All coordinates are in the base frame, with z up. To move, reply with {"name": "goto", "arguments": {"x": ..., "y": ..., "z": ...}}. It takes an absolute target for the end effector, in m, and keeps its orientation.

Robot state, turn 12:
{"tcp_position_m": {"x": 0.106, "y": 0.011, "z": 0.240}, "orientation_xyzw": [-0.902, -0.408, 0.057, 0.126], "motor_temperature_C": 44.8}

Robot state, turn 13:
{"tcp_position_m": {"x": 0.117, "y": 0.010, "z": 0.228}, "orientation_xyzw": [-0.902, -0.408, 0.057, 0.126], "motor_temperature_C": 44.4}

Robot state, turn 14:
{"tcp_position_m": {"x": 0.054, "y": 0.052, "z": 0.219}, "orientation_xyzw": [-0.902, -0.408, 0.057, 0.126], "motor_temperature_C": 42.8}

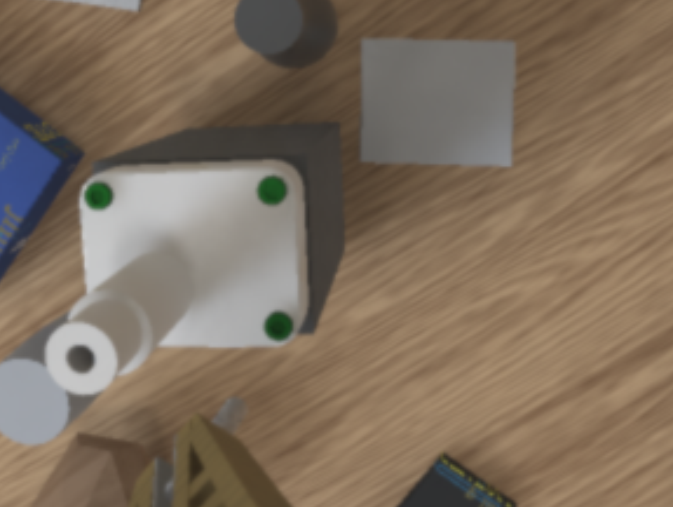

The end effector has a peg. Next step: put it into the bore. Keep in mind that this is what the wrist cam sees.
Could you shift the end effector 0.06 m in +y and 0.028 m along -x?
{"name": "goto", "arguments": {"x": 0.026, "y": 0.112, "z": 0.219}}
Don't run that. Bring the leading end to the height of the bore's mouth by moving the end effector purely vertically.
{"name": "goto", "arguments": {"x": 0.054, "y": 0.052, "z": 0.211}}
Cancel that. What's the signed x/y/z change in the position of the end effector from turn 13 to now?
{"x": -0.063, "y": 0.042, "z": -0.009}
